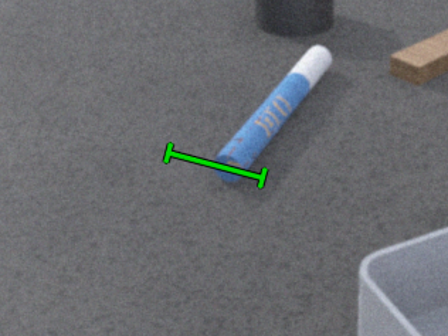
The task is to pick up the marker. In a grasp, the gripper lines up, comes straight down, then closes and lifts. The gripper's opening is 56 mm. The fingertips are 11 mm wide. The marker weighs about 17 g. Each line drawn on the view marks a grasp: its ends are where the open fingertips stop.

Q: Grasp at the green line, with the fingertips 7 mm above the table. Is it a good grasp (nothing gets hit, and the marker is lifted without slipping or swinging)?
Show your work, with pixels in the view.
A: Open fingertips: (168, 152) and (262, 177)
Way in: clear.
The fingers overlap it by 9 mm from their tips.
Width at the pads: 15 mm
Once gripped, the pads press on it head-on.
Weight: about 17 g
Center of mass: (279, 106), 68 mm horizontally from the middle of where it's gripped
The pads can hold that.
Answer: Yes.
